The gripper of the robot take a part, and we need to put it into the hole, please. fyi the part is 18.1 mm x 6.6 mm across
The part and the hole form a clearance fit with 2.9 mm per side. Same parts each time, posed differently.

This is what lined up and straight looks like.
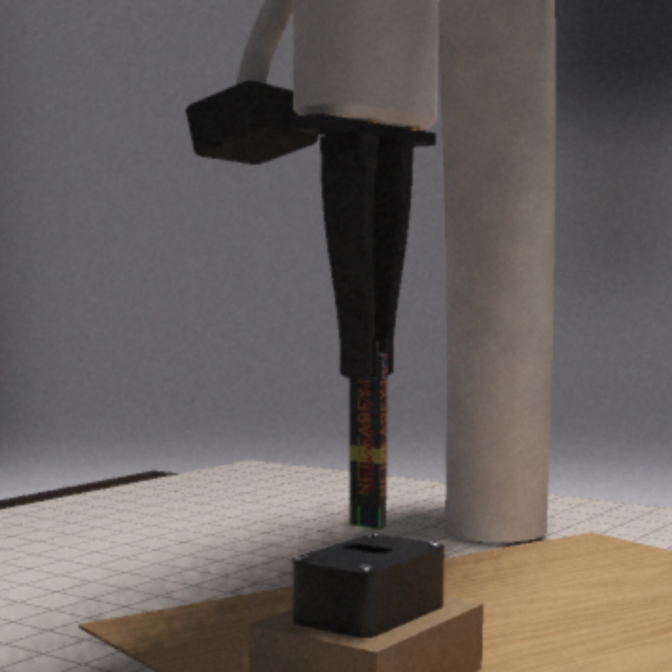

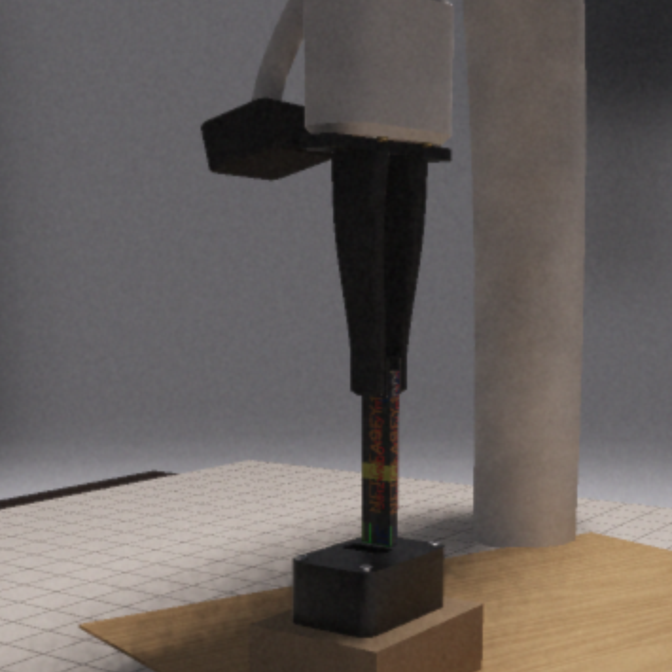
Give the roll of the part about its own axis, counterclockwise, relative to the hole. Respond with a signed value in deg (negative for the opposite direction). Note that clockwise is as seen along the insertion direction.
-6
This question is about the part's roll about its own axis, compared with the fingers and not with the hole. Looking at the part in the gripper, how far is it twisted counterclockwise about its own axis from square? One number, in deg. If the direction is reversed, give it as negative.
-4
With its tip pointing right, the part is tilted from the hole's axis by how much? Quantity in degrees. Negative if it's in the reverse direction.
0
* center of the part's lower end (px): (379, 543)
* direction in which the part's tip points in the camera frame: [0.00, 0.97, 0.22]

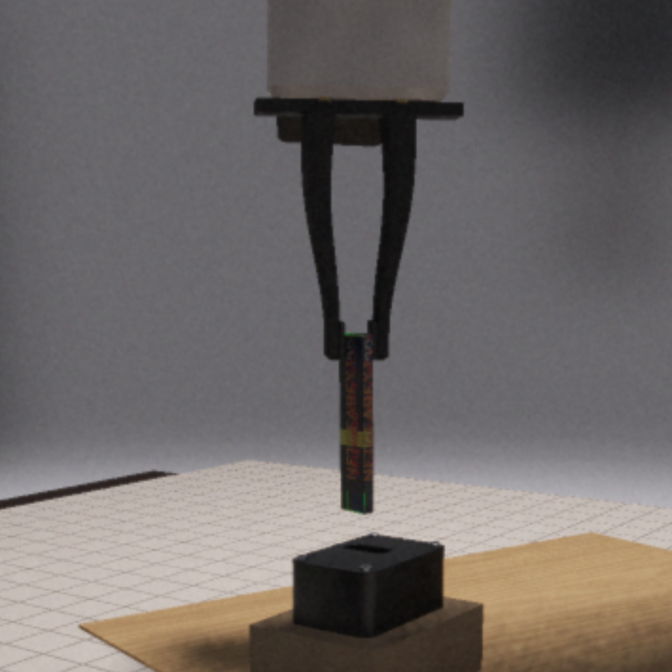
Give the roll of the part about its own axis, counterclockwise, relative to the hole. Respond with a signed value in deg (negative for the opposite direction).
-17
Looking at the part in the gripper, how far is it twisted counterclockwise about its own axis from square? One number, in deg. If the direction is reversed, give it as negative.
+29
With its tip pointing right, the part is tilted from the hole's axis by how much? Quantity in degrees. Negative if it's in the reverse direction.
+1
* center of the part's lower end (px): (357, 511)
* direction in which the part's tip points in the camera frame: [0.01, 0.98, 0.21]

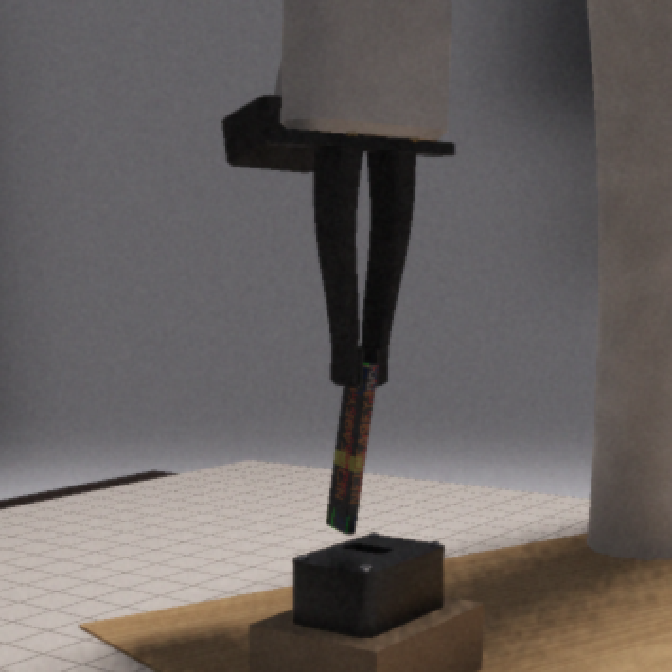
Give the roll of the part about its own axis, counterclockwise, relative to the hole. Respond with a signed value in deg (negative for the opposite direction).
-20
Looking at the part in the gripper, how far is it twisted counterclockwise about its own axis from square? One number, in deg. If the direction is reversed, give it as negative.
0
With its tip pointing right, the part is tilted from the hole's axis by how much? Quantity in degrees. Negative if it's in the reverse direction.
-7
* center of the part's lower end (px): (340, 529)
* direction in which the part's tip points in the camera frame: [-0.13, 0.95, 0.28]

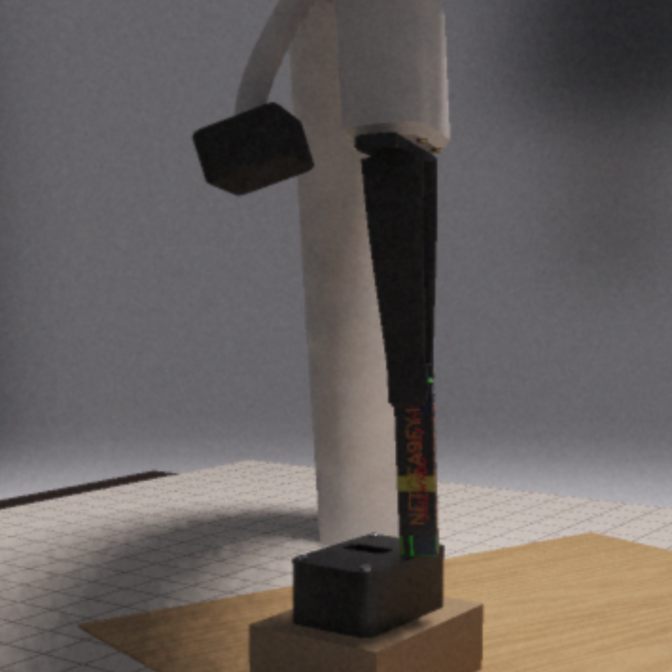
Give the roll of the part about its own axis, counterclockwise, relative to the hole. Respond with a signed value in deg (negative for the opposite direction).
+21
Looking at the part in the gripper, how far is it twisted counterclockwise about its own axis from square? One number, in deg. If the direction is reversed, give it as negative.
0
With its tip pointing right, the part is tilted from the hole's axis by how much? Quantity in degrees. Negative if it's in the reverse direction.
+3
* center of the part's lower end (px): (419, 554)
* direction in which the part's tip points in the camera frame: [0.05, 0.96, 0.29]

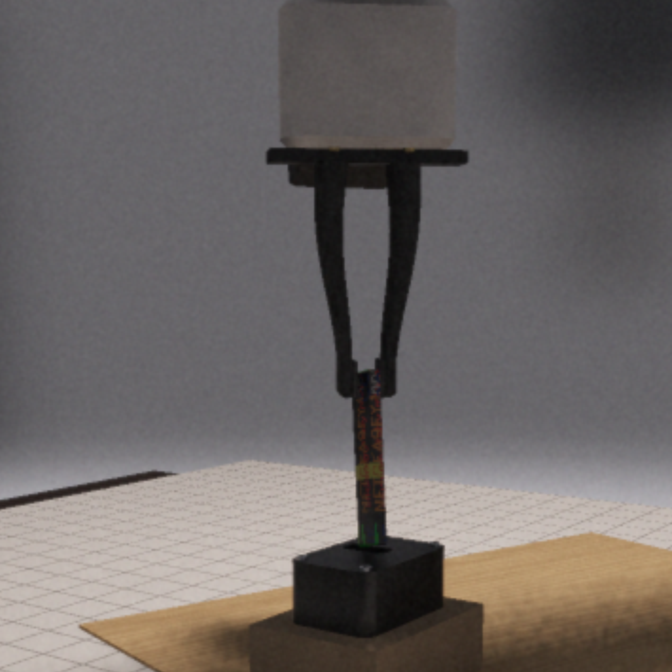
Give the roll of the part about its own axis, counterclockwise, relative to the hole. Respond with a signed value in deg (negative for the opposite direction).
-27
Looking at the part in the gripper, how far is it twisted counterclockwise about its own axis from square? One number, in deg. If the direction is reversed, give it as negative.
+19
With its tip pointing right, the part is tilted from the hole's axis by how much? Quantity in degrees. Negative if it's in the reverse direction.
+3
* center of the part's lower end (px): (372, 545)
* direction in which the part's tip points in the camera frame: [0.04, 1.00, 0.00]

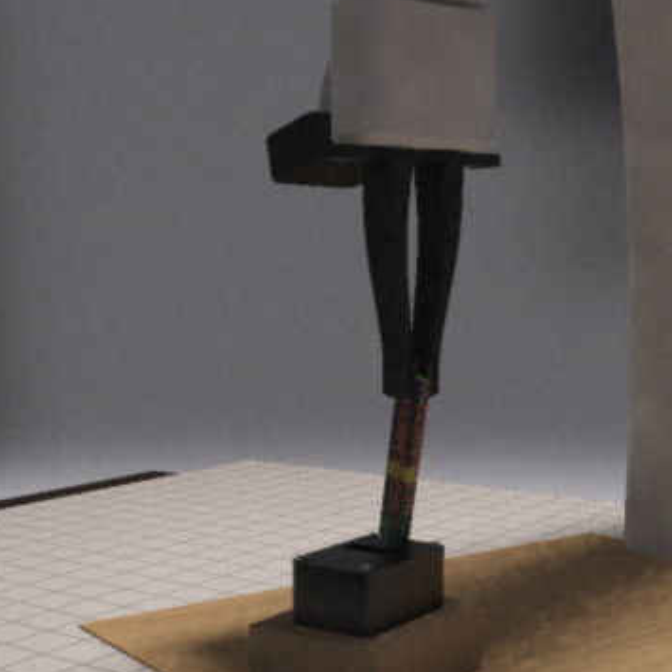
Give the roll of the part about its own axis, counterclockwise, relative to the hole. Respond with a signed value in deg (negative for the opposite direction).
-20
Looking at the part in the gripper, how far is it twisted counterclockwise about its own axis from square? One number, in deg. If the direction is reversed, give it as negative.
0
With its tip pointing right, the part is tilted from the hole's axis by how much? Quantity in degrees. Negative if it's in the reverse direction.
-6
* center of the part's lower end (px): (393, 539)
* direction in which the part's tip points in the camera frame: [-0.11, 0.94, 0.32]

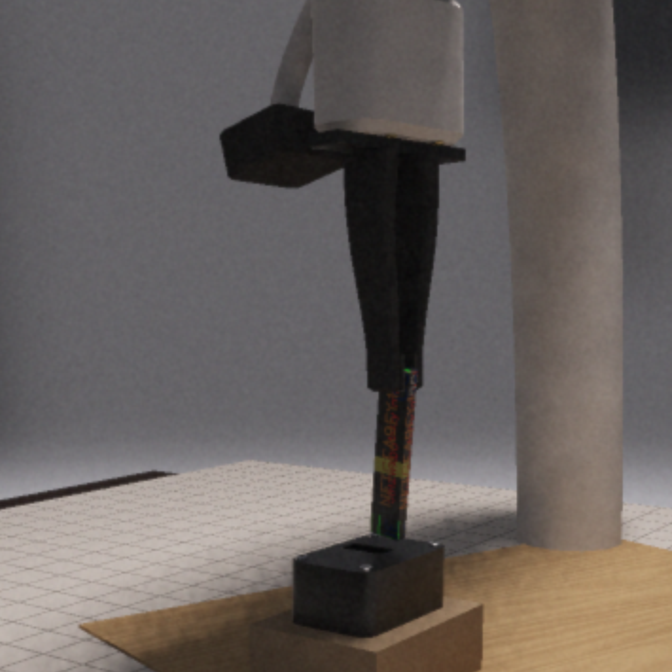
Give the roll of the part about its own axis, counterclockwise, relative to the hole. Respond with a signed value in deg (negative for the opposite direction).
-6
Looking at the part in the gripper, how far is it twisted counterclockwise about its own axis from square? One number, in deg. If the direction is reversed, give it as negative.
0
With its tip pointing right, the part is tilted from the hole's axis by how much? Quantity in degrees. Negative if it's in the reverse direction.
-3
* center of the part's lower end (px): (387, 535)
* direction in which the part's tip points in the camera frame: [-0.05, 0.94, 0.33]
